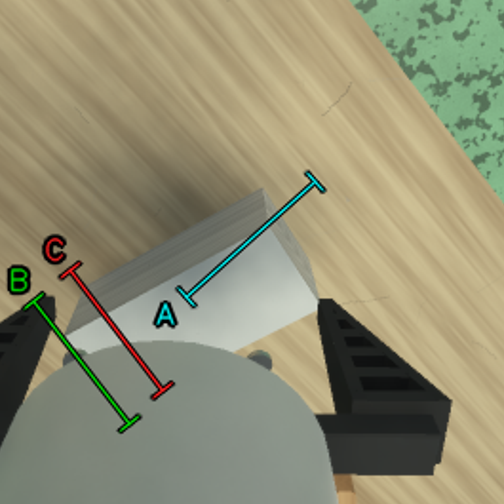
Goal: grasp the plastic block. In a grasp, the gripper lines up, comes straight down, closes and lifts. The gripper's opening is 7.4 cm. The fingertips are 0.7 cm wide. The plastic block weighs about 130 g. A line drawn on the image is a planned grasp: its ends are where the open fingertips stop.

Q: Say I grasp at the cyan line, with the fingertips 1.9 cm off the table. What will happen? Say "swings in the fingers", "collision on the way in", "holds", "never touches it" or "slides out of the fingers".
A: collision on the way in
